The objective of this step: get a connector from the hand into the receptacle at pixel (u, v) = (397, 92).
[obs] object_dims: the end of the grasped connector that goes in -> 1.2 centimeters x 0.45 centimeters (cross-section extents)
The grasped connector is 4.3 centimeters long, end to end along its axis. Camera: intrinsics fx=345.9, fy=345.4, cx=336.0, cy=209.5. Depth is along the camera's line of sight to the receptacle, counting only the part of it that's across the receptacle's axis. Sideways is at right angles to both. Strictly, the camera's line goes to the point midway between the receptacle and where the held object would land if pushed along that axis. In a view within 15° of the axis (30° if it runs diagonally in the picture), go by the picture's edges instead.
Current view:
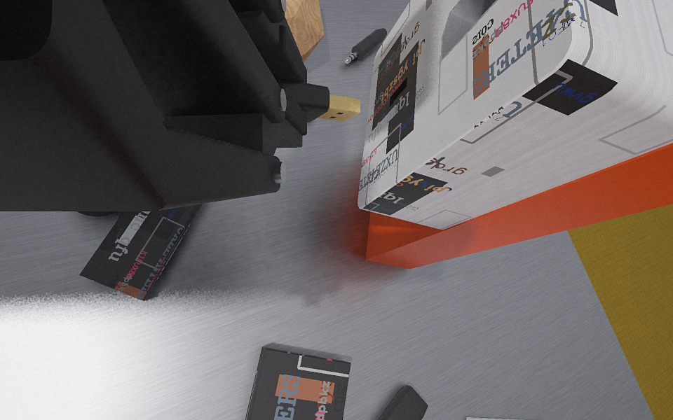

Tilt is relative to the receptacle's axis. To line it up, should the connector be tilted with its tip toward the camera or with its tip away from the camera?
Tilt it 14° with its tip toward the camera.
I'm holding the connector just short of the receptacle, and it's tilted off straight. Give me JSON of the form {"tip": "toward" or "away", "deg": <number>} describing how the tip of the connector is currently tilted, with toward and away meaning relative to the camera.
{"tip": "away", "deg": 14}
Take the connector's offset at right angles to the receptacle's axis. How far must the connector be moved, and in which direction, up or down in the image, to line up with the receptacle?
10.8 mm up
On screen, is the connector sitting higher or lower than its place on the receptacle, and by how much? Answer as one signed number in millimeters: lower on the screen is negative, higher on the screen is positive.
-10.8 mm
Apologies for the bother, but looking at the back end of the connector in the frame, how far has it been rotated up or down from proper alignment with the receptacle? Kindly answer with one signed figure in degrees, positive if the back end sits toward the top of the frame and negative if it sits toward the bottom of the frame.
-8°
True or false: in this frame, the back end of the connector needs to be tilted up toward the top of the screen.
True
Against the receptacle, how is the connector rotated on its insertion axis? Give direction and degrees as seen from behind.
Clockwise 16°
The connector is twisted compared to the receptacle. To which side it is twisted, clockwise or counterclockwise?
Clockwise
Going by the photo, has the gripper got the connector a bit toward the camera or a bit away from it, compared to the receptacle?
A bit toward the camera, 11.6 mm.
